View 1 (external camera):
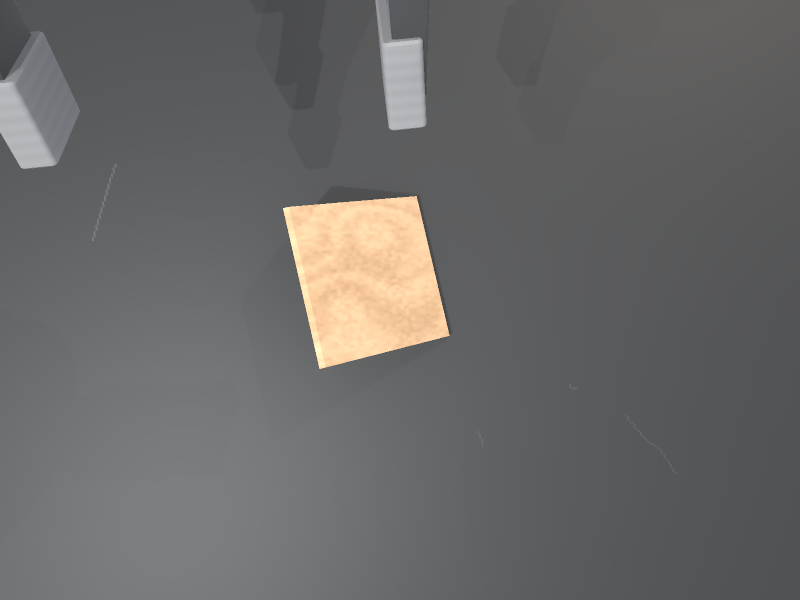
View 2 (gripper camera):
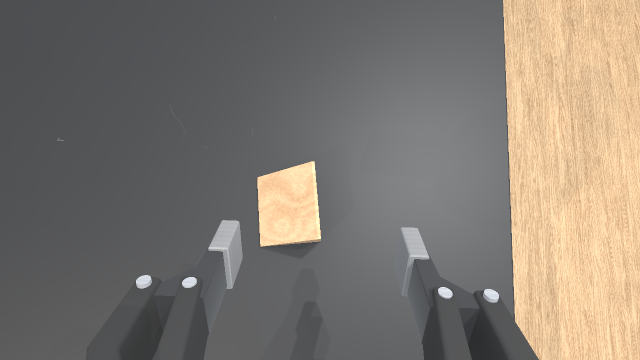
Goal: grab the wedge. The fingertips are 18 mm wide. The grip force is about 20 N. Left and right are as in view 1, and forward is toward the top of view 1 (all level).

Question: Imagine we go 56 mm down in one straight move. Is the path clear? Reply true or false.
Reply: true
